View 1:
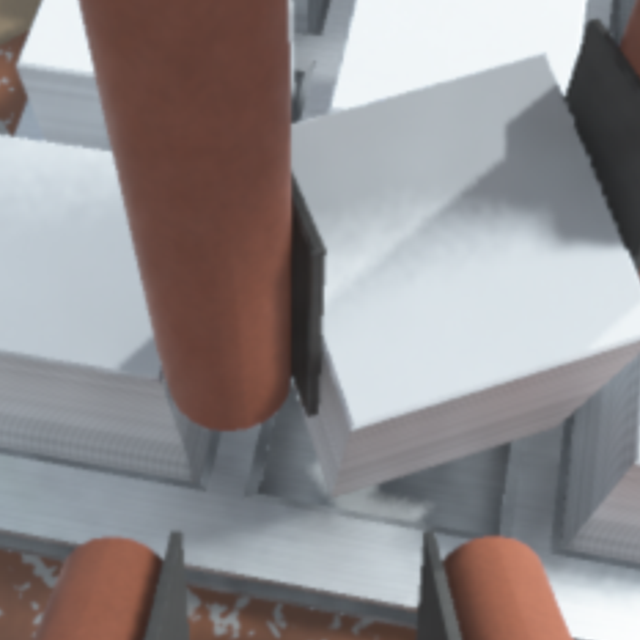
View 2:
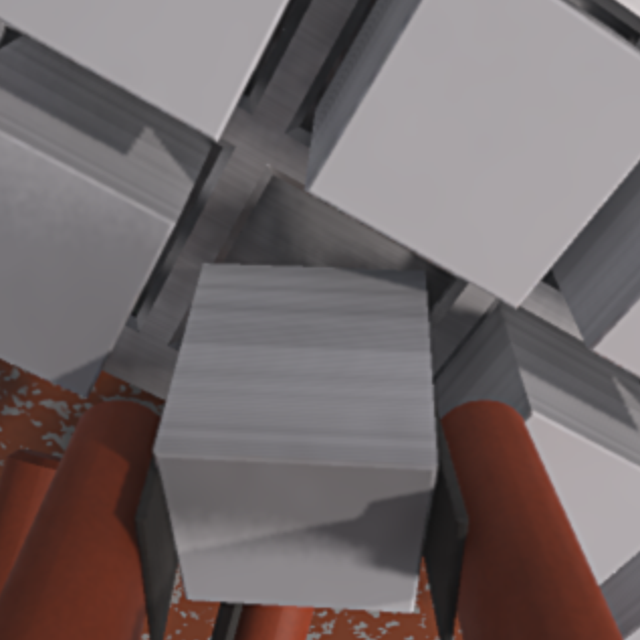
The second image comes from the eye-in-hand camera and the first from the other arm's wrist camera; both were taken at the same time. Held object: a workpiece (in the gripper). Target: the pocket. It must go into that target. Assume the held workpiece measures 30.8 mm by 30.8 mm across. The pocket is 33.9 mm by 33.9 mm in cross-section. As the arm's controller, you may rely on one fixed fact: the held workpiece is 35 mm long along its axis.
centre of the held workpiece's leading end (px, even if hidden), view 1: (405, 354)
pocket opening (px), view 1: (397, 402)
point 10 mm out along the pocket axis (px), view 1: (403, 369)
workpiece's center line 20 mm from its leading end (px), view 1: (428, 294)
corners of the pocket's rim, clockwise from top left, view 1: (304, 284), (529, 321), (500, 534), (256, 490)
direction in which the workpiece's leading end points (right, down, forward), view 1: [-0.02, 0.18, 0.98]
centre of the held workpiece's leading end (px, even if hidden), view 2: (313, 347)
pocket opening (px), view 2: (313, 313)
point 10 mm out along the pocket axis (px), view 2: (311, 345)
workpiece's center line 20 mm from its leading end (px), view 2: (304, 447)
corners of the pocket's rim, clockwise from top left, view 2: (271, 177), (458, 282), (348, 426), (178, 343)
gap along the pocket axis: 12.0 mm
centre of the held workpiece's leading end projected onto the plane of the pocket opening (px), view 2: (316, 308)
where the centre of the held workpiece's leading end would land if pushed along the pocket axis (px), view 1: (398, 396)
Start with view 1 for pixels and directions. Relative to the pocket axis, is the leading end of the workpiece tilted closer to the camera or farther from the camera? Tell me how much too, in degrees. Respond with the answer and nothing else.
9.7 deg farther
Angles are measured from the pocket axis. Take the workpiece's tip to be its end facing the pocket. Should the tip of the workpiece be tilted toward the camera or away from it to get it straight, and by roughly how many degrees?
Toward the camera, 9.7°
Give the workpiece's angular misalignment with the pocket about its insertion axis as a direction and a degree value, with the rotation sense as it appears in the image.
anticlockwise 29.4 deg
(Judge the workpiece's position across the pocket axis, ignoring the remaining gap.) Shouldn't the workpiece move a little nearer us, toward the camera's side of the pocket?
Yes
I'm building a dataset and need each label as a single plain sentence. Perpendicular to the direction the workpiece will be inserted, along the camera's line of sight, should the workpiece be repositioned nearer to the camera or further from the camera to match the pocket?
It should be repositioned nearer to the camera.
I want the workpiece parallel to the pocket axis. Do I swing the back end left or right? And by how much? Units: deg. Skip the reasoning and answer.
4.1 deg left
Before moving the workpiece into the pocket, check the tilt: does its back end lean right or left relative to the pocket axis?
right
